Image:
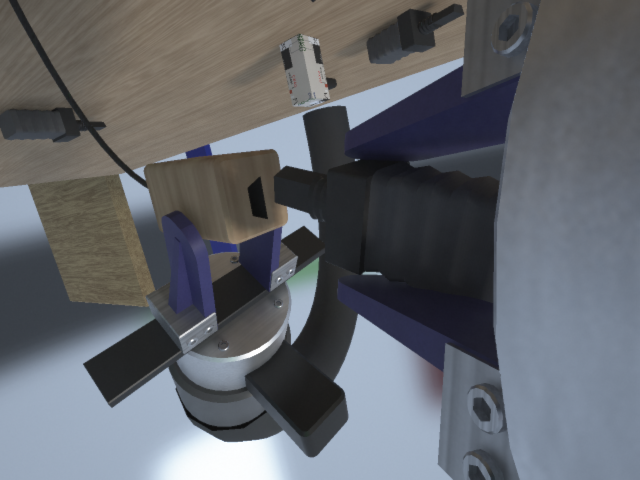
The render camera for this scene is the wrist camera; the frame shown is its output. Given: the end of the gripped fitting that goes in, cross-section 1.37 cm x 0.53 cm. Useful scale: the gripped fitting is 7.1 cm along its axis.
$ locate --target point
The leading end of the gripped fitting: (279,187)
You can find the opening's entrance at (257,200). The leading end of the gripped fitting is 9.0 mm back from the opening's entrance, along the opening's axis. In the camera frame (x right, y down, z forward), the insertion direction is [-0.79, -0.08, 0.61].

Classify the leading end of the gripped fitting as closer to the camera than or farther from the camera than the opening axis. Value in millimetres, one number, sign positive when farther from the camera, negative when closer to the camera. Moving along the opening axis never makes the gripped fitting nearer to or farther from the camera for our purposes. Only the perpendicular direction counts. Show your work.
Leading end at (279,187), opening at (257,200)
Gap along the axis ≈ 9.0 mm
Pushed straight in, it lands at (261,187)
Its miss has a component of 4.0 px farther from the camera
Scale that way ≈ 2.29 px/mm
Offset = 4.0 / 2.29 = 1.7 mm
Answer: 1.7

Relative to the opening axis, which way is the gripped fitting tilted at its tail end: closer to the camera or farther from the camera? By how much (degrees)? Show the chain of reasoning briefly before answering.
If it were straight, the gripped fitting would be seen about 44° from end-on
It's seen about 48° from end-on
Its tail end leans 48 - 44 = 4° farther from the camera, so its leading end points closer to the camera
Answer: Farther, 4°

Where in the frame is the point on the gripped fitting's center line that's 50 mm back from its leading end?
(427,228)

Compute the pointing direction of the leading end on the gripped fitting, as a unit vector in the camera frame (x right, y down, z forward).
[-0.80, -0.27, 0.53]
